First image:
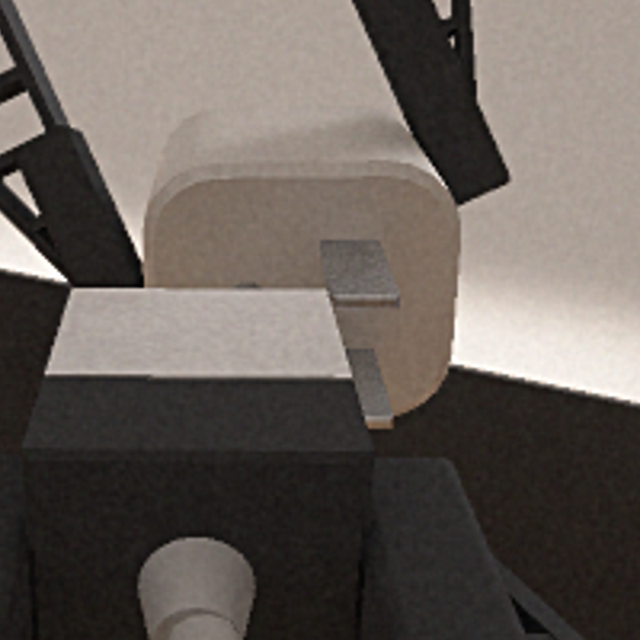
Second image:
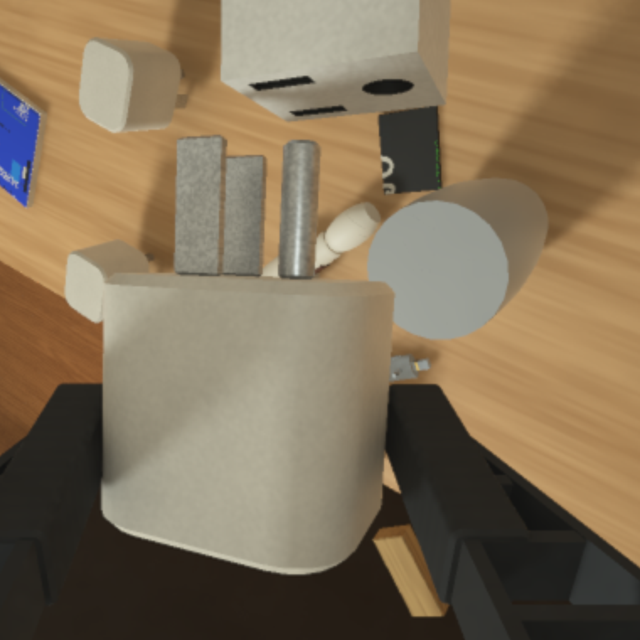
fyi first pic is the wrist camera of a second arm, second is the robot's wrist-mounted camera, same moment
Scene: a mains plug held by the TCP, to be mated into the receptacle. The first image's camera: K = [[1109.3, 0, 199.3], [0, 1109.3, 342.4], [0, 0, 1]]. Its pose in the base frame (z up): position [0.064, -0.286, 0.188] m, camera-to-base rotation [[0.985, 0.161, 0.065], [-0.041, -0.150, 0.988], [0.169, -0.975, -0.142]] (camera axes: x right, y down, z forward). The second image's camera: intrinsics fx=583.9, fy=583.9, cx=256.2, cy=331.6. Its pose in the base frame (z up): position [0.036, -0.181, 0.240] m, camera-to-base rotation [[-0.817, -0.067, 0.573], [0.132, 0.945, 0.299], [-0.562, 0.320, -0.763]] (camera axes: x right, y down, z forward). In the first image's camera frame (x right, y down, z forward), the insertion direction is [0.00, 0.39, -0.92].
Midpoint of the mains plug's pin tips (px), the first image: (310, 365)
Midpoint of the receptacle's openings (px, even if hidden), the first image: (198, 392)
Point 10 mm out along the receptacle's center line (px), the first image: (198, 349)
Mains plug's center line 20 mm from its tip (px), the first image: (299, 292)
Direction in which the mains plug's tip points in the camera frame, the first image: [-0.03, 0.39, -0.92]
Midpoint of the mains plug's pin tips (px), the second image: (260, 145)
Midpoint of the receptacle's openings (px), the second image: (340, 93)
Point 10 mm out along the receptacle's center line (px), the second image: (338, 176)
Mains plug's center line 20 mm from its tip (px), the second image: (254, 297)
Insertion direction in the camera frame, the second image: [0.01, -0.99, -0.10]
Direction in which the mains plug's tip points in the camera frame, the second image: [0.04, -0.99, -0.11]
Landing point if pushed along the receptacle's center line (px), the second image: (260, 102)
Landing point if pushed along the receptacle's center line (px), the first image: (315, 389)
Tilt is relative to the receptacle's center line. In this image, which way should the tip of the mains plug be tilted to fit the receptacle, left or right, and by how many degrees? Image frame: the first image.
Right, 2 degrees
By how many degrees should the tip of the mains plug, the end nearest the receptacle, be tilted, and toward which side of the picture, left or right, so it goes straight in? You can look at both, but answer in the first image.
2° to the right
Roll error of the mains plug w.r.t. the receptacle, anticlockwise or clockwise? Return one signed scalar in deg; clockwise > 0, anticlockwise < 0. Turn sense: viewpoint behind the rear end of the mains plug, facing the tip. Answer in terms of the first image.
2
